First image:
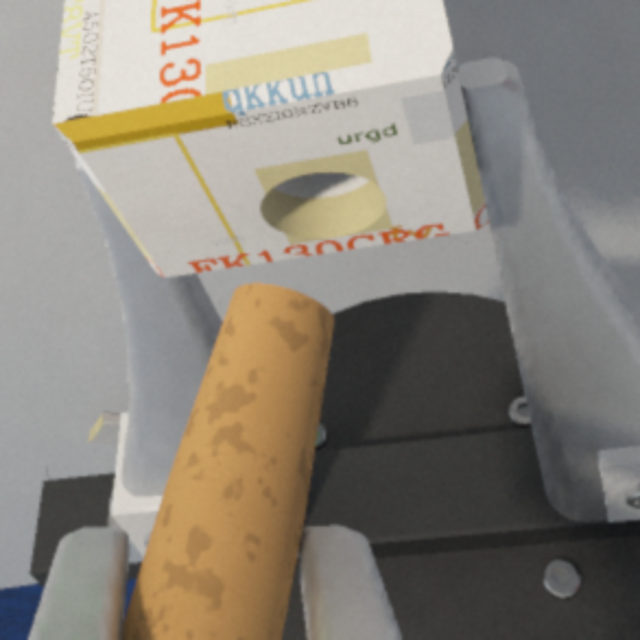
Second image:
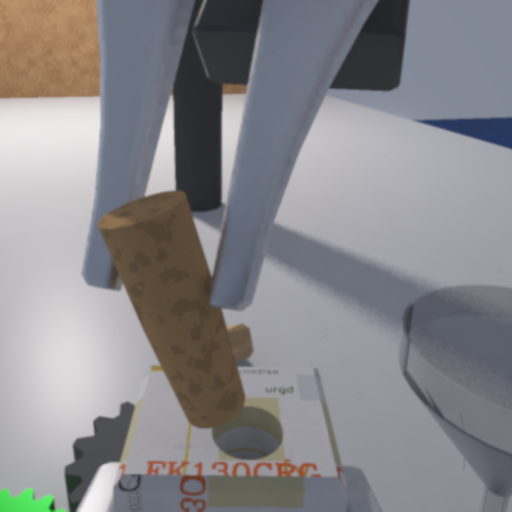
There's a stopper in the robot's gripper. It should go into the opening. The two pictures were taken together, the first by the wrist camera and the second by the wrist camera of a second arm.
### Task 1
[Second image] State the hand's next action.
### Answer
Swing the stopper's tail end 17° right, pivoting on its tip. Move the stopper 5.2 mm right and 3.2 mm to the far side. Then push it straight in.

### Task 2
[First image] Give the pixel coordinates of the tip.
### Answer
x=283, y=308

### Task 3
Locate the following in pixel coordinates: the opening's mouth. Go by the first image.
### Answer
x=323, y=206

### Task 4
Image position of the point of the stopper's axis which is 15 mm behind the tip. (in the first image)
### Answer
x=241, y=474

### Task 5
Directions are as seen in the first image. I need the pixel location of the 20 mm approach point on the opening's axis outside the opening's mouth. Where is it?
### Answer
x=344, y=420

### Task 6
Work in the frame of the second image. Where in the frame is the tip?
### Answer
x=215, y=404

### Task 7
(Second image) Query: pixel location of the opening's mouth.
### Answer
x=247, y=431

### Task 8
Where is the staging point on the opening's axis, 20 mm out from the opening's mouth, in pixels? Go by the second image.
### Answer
x=250, y=326

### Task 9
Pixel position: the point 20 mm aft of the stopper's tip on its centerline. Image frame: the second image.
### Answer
x=174, y=294

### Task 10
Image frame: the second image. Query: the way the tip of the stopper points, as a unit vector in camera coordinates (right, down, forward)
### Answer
[0.29, 0.91, 0.30]

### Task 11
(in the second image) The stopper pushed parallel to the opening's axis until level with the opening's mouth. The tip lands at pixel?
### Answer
x=215, y=445

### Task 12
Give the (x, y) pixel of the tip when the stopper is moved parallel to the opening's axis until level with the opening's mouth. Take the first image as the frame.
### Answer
x=278, y=231

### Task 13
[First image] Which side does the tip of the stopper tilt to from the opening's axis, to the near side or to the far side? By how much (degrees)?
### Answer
3° to the near side

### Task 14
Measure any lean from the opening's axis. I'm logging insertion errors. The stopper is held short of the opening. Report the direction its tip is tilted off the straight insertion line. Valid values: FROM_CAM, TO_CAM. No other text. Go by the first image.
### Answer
TO_CAM
